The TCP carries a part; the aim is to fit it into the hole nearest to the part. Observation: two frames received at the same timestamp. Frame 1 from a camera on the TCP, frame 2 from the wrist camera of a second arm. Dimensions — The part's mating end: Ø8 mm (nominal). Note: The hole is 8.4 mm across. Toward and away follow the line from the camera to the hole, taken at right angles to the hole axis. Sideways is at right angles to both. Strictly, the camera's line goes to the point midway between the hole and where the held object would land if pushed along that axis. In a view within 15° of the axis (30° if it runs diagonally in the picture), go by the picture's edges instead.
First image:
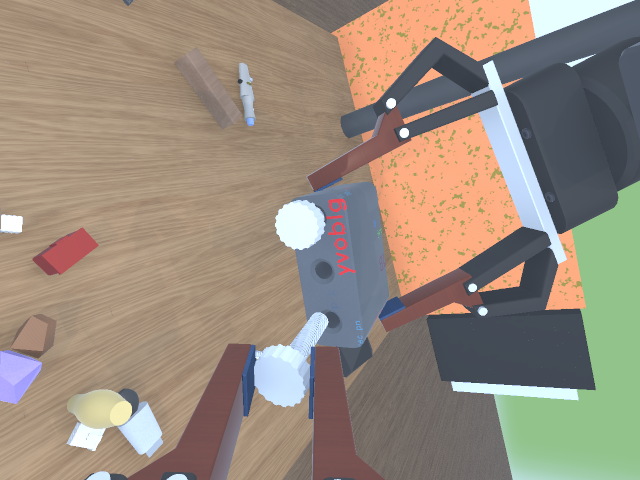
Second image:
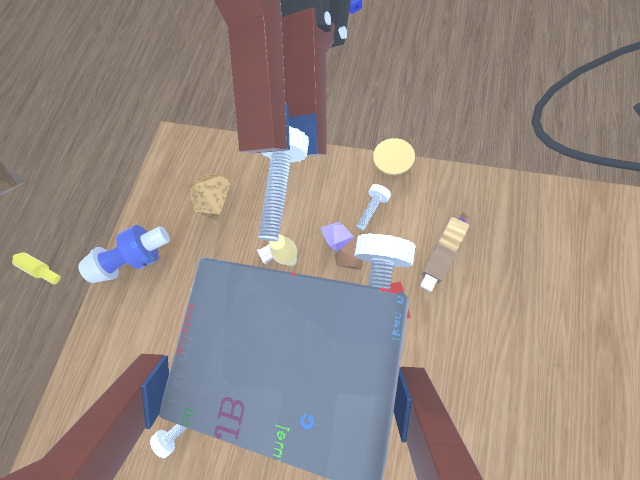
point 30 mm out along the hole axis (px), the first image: [300, 357]
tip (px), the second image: [268, 239]
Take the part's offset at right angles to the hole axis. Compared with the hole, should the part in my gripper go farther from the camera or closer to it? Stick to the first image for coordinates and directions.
It should go farther from the camera.
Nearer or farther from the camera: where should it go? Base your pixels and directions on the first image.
farther
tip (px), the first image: [319, 320]
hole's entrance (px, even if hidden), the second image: [246, 268]
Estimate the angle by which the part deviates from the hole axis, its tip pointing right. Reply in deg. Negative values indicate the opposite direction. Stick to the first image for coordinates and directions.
-4.2
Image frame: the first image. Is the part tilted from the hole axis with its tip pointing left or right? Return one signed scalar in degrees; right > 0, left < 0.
-4.2
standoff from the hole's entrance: 11.6 mm
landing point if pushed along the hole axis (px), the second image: [261, 270]
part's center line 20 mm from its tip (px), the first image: [301, 346]
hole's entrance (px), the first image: [329, 321]
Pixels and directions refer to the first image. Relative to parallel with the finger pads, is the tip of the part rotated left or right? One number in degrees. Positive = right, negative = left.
19.7
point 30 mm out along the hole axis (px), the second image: [264, 192]
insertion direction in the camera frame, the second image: [-0.19, 0.96, -0.19]
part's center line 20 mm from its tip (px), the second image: [276, 187]
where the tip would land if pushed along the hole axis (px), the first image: [330, 308]
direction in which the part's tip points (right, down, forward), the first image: [0.35, -0.28, 0.89]
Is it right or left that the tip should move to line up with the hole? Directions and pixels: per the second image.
left
